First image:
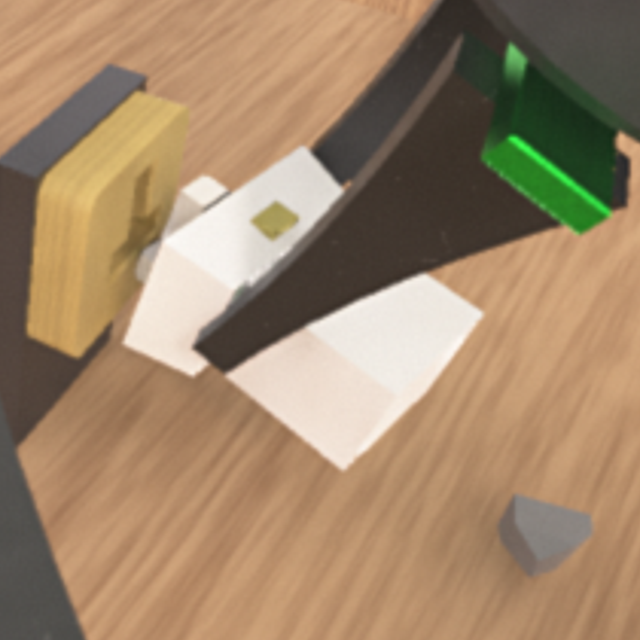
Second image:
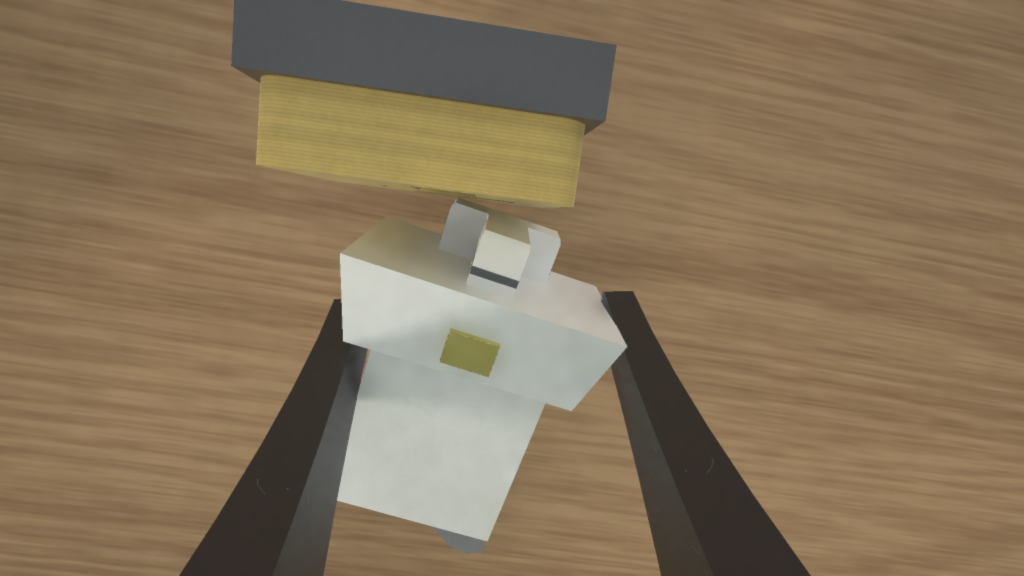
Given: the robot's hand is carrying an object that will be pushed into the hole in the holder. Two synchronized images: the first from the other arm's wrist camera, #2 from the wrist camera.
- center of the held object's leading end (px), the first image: [178, 218]
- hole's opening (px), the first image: [140, 214]
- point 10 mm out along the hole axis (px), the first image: [178, 228]
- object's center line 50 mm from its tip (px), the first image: [346, 342]
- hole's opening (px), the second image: [447, 192]
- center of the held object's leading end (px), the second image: [508, 224]
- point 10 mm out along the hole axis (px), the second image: [441, 244]
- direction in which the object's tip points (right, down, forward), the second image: [0.33, -0.90, -0.29]
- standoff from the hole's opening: 4.7 mm
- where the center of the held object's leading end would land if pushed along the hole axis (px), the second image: [511, 202]
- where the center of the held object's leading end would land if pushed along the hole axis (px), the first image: [160, 211]
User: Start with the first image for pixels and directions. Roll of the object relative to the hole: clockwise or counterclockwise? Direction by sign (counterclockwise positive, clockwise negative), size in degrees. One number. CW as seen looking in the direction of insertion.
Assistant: 1.7
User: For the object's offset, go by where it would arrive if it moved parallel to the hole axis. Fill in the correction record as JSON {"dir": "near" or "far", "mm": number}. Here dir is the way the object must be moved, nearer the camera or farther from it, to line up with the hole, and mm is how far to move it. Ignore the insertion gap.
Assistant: {"dir": "near", "mm": 14.7}
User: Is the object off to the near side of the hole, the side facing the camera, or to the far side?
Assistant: far
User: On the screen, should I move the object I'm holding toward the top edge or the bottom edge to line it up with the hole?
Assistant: bottom
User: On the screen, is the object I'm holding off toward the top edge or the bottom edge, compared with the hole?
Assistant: top
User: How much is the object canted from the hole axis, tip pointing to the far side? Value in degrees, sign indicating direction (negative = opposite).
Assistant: 2.7
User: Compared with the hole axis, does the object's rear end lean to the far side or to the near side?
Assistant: near side
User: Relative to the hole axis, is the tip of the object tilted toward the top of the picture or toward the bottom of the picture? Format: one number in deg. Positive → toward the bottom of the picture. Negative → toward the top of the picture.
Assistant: -15.2
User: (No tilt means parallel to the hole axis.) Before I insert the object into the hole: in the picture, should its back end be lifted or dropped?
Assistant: Lifted
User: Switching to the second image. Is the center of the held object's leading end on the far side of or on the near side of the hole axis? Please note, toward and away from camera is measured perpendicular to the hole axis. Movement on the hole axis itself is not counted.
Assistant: far side
